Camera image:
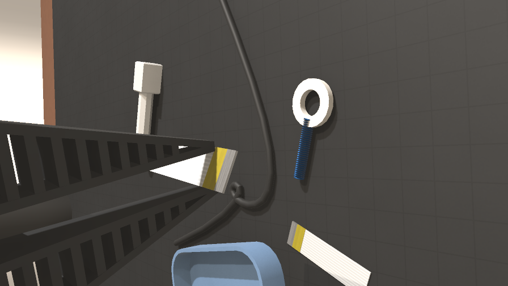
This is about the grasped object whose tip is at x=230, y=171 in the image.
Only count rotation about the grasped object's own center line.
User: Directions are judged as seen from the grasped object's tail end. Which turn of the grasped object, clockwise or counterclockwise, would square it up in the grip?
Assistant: clockwise
